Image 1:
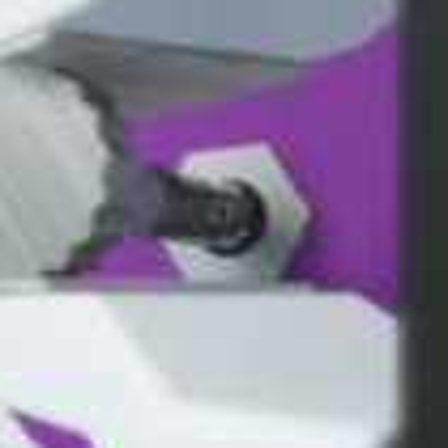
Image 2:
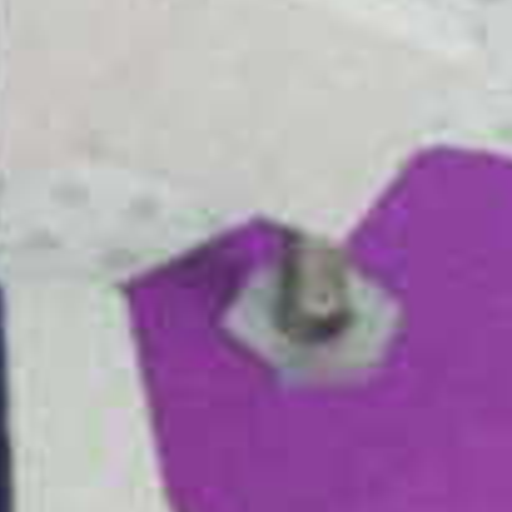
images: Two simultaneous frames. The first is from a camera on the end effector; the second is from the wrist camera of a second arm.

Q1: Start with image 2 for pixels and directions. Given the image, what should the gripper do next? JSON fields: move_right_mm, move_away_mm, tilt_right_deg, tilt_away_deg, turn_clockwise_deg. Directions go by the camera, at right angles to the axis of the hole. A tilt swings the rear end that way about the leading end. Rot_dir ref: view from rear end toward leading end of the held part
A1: {"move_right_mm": 0.1, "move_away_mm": 0.1, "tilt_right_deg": 0, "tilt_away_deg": 0, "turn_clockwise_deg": 0}
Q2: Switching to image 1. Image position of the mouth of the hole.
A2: [229, 219]
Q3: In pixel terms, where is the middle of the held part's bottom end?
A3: [221, 216]
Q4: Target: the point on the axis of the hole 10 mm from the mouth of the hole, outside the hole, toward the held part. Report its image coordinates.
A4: [188, 211]
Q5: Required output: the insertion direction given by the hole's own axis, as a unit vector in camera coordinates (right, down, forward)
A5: [0.53, 0.00, 0.85]
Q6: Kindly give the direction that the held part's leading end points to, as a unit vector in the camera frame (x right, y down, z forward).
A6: [0.53, 0.00, 0.85]
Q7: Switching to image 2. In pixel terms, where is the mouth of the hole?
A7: [312, 315]
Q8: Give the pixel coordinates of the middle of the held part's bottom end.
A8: [311, 294]
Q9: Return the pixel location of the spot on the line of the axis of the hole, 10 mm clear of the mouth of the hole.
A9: [314, 223]
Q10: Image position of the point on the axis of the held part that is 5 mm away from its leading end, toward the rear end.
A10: [312, 248]
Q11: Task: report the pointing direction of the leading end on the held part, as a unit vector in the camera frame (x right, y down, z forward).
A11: [0.05, 0.83, 0.56]
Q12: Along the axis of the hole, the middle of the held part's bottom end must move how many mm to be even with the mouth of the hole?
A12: 2 mm
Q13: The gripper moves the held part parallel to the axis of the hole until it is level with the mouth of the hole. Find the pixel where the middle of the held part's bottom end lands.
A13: [310, 316]
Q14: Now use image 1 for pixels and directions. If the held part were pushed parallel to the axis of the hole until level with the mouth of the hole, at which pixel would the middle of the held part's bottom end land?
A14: [230, 218]
